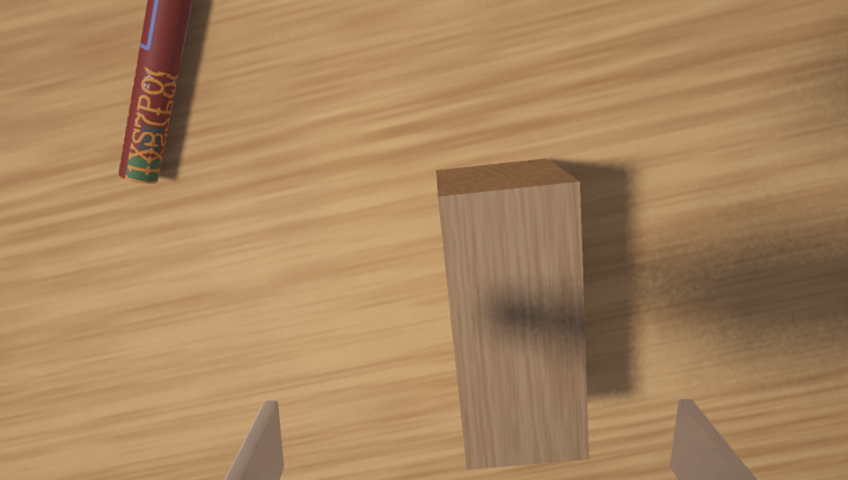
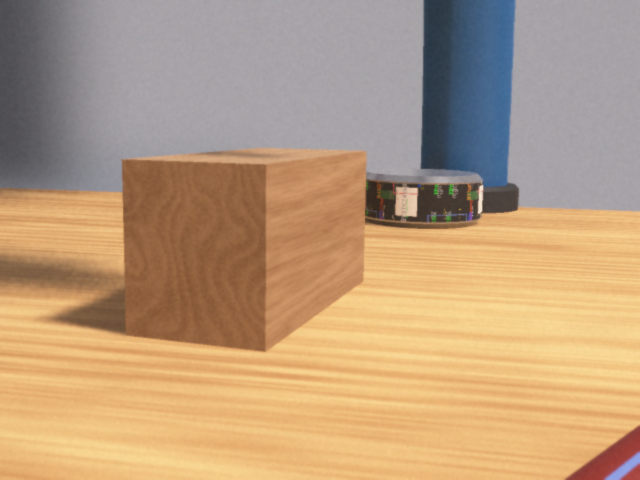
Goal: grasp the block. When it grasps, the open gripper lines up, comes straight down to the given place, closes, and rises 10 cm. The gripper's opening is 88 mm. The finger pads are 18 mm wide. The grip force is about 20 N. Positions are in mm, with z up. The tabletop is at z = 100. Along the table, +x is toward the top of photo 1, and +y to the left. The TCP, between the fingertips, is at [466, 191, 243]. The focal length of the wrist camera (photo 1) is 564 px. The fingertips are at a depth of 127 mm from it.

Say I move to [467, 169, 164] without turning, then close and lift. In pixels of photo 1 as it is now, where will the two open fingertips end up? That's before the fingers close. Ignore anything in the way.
[396, 299] and [641, 297]

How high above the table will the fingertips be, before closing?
64 mm

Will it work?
No.

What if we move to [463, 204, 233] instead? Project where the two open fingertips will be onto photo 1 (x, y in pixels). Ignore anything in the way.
[240, 417] and [599, 415]

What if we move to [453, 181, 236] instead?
[333, 462] and [696, 461]

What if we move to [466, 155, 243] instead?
[439, 435] and [833, 434]

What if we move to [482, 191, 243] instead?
[276, 369] and [682, 367]
